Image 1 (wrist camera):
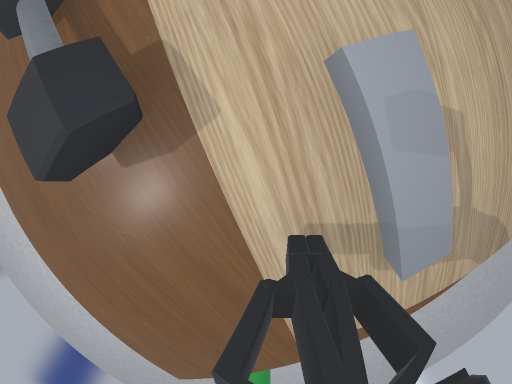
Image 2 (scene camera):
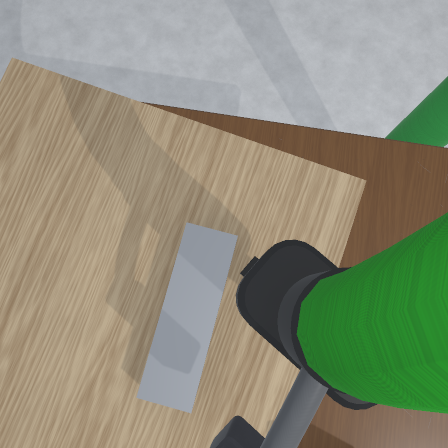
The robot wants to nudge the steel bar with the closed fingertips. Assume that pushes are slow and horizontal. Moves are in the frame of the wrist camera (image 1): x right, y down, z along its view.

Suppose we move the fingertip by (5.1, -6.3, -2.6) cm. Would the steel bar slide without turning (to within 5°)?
No.

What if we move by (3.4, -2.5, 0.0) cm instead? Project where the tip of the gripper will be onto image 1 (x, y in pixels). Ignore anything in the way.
(355, 207)

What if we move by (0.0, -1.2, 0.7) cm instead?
(301, 227)

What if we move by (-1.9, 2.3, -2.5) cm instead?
(275, 304)
